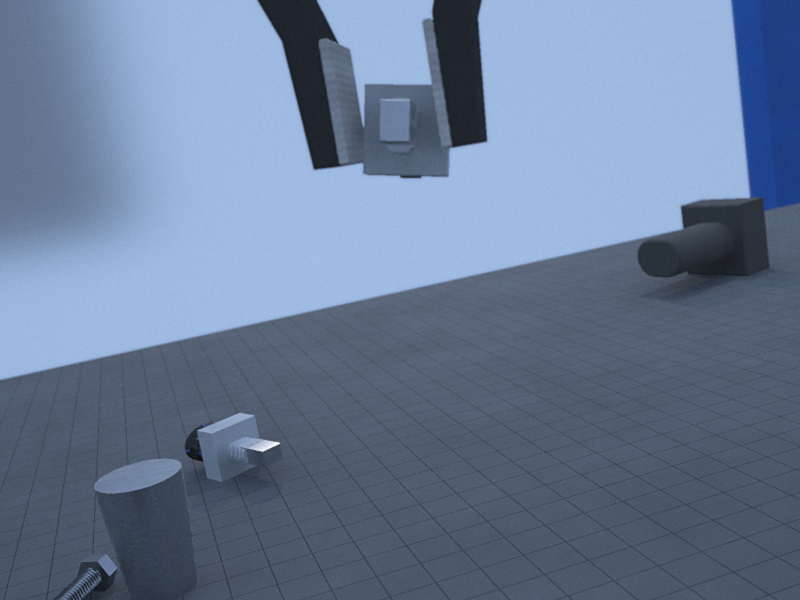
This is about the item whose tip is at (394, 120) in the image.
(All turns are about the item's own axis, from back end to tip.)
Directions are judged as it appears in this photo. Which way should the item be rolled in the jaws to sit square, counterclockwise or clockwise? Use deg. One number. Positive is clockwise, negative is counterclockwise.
-10

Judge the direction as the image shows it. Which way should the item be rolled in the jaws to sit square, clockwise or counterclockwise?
counterclockwise

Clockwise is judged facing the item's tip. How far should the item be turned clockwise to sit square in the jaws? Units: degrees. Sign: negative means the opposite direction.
-10
